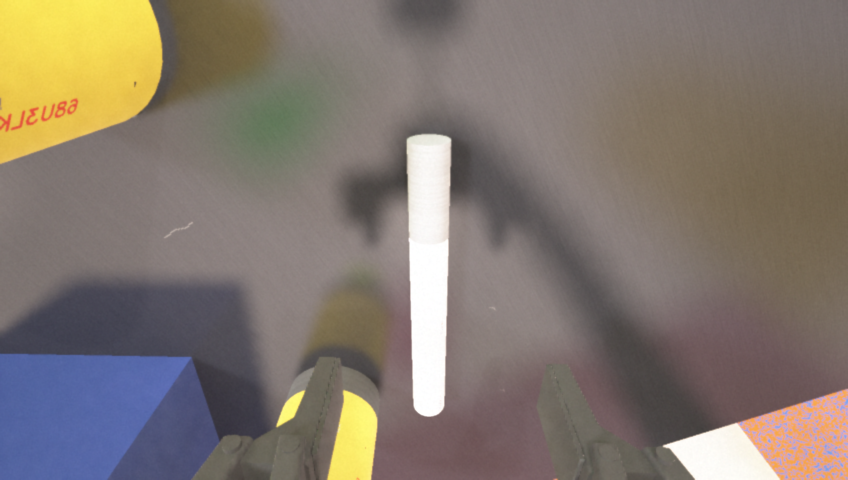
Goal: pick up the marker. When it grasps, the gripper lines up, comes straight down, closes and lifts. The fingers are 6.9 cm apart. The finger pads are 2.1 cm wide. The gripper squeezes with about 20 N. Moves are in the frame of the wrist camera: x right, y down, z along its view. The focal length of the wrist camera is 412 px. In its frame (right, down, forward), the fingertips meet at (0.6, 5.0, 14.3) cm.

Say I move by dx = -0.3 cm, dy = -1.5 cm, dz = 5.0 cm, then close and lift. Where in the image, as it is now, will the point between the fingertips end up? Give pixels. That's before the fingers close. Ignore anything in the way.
(430, 313)

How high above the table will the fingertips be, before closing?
0.6 cm

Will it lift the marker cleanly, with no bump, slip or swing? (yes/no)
yes
